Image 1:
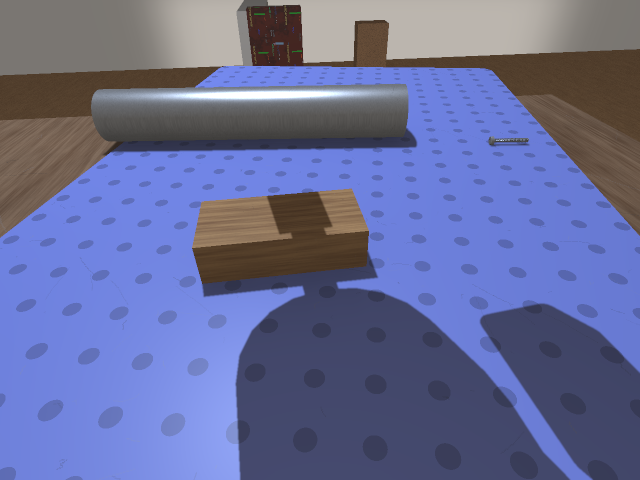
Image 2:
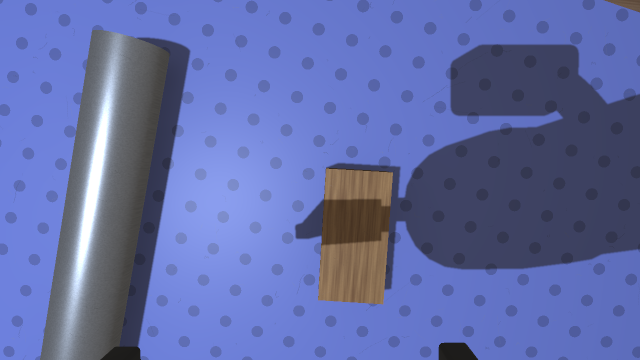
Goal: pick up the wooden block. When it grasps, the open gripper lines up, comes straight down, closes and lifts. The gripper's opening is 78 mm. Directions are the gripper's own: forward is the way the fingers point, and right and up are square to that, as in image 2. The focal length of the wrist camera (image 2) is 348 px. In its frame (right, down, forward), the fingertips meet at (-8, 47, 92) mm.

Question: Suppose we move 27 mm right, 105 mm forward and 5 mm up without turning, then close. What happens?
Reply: It's held firmly, and lifts cleanly.

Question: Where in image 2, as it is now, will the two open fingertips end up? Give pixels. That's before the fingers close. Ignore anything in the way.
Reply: (286, 242) and (425, 239)

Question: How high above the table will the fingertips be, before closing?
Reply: 6 mm
